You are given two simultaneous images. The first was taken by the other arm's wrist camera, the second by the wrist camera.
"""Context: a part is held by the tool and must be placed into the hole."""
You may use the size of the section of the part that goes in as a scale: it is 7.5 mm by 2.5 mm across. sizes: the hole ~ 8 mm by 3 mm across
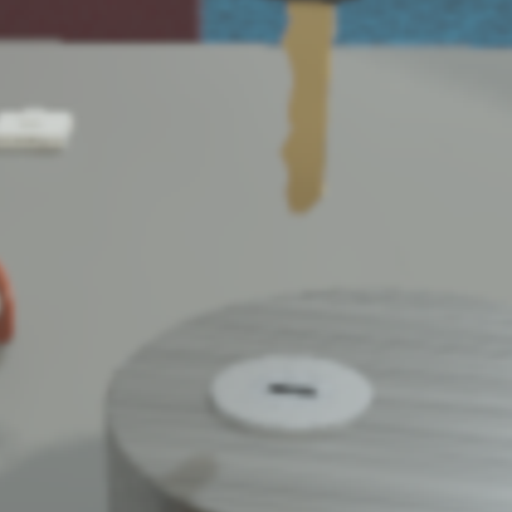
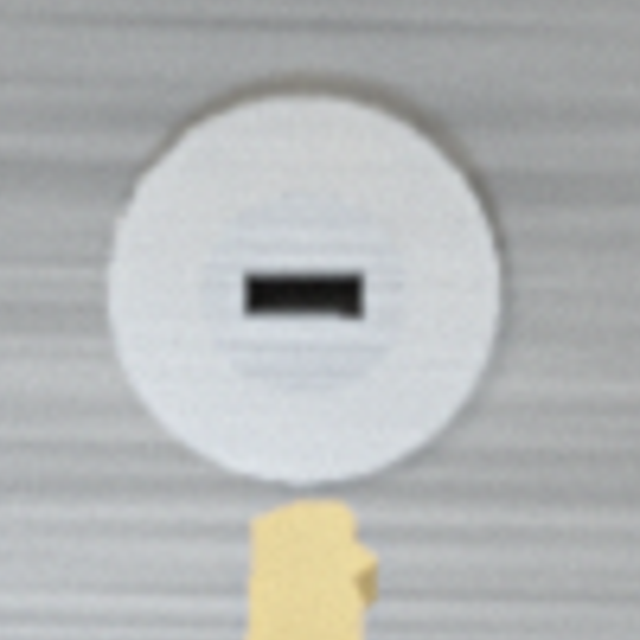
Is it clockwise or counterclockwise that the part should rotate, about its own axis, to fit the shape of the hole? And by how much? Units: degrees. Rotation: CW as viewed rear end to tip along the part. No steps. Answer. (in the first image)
Clockwise, 1°

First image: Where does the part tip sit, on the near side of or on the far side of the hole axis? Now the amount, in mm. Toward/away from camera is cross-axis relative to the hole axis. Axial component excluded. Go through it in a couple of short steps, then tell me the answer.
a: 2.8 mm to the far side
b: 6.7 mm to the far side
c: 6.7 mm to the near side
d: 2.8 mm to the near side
The first image: tip at x=298, y=211, hole at x=291, y=390
The second image: tip at x=319, y=522, hole at x=304, y=294
Let g be the gap along the axis, d the offset away from the first image's camera, and s the offset to the right in the first image
s ≈ 0.2 mm
In the first image it looks 27.8 mm out along the axis: 0.9 g + 0.44 d = 27.8
In the second image it looks 13.1 mm out along the axis: 0.24 g + 0.97 d + 0.07 s = 13.1
Solving: g = 27.6 mm, d = 6.7 mm
Final answer: b

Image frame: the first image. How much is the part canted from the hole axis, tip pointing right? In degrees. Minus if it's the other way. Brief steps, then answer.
Tip at x=298, y=211
30 mm back along its center line: x=307, y=19
If it were straight, that would be at x=304, y=20
The difference has a component of 3.8 px right
At about 6.71 px/mm, that's 3.8 / 6.71 = 0.6 mm
Its rear end leans asin(0.6 / 30) = 1° that way, so its tip points left
Final answer: -1
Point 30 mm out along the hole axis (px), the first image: x=297, y=211
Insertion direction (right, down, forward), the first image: [0.00, 0.91, 0.42]
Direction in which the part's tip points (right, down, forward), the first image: [-0.02, 0.92, 0.40]
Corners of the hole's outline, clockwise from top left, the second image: x=242, y=270, x=366, y=272, x=364, y=318, x=242, y=316
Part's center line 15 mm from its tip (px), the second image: x=319, y=613
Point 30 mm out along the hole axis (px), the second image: x=310, y=420
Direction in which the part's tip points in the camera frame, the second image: [0.00, -0.40, 0.92]
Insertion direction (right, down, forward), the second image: [-0.02, -0.37, 0.93]
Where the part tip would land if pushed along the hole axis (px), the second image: x=313, y=395
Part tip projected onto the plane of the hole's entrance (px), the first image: x=293, y=372
